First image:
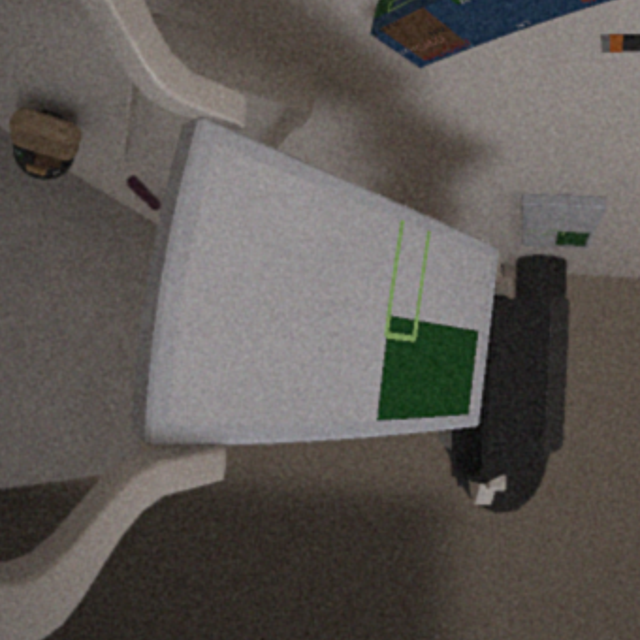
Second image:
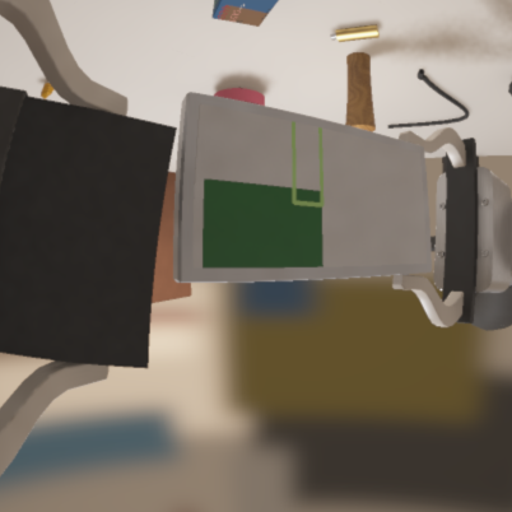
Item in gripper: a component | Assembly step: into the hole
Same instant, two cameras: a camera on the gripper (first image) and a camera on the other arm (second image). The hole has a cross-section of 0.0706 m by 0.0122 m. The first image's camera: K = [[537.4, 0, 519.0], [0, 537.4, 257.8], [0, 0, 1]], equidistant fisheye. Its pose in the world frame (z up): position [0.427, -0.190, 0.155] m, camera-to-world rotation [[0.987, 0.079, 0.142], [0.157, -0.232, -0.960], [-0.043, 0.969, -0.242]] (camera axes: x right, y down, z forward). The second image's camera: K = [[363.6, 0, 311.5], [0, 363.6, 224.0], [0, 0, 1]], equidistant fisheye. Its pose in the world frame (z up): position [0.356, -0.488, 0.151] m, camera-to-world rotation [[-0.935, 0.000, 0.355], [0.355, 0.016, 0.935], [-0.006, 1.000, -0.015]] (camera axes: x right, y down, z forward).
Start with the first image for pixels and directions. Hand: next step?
Swing the component's tail end 6° down in the image, pivoting on its tip. Move the component 21.0 mm down in the image and 11.2 mm away from the camera. Then slide it straight in.

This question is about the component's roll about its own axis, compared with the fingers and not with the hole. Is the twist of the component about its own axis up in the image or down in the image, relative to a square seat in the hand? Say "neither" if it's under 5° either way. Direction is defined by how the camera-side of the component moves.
neither
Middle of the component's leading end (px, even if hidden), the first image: [478, 335]
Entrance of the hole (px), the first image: [470, 391]
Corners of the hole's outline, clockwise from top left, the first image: [461, 301], [487, 302], [480, 478], [455, 472]
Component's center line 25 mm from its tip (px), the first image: [440, 329]
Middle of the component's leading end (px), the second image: [177, 183]
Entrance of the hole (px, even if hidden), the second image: [153, 246]
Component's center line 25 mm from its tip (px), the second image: [242, 189]
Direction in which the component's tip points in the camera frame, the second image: [-0.84, -0.05, -0.54]
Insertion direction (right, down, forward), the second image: [-0.84, -0.15, -0.53]
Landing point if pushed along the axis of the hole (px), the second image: [161, 180]
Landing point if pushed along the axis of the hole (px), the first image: [487, 334]

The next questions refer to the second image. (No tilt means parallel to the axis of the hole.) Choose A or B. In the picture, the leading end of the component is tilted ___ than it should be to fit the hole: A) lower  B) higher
A

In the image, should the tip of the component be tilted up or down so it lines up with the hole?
up
